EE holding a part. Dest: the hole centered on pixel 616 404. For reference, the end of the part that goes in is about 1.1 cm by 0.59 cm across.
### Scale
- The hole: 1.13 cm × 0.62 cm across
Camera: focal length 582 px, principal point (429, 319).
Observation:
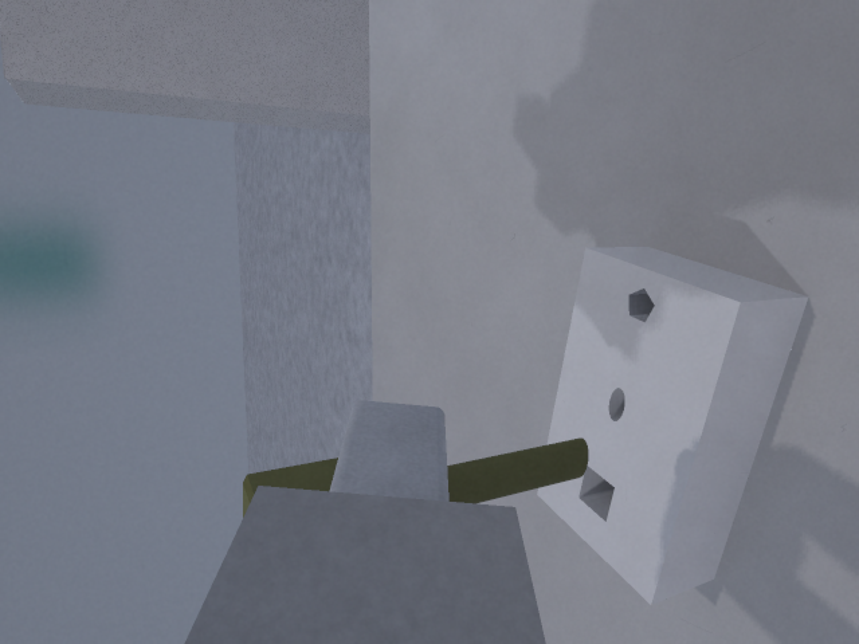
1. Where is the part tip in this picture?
(579, 458)
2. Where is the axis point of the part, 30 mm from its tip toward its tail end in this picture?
(476, 481)
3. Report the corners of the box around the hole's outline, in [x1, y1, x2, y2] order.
[608, 387, 625, 421]
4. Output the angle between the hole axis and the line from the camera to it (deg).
46 degrees
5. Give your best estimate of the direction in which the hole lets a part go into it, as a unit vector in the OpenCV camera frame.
[0.88, -0.07, 0.46]
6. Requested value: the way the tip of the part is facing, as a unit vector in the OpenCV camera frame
[0.88, -0.07, 0.46]
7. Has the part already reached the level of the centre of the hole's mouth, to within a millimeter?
no
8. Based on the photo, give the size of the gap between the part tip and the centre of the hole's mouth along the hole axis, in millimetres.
36 mm
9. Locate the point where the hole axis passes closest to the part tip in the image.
(521, 422)
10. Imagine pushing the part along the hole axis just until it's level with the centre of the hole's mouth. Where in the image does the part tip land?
(680, 434)
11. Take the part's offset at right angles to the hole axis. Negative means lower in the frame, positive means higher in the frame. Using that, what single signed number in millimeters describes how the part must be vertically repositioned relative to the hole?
+12 mm
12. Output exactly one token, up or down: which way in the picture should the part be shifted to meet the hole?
up
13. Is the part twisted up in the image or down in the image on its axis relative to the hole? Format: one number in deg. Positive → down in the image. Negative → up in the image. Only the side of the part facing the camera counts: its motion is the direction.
-1
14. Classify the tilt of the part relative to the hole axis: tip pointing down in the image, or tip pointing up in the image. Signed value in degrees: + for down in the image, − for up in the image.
0
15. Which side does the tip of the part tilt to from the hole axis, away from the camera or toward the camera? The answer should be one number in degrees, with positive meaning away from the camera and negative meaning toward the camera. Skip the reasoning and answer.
0
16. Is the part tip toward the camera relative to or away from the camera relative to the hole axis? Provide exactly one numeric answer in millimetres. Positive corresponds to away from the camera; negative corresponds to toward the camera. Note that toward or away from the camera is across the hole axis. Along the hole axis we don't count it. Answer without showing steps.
-21
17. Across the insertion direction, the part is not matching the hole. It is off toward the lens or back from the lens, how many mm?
Toward the lens, 21 mm.
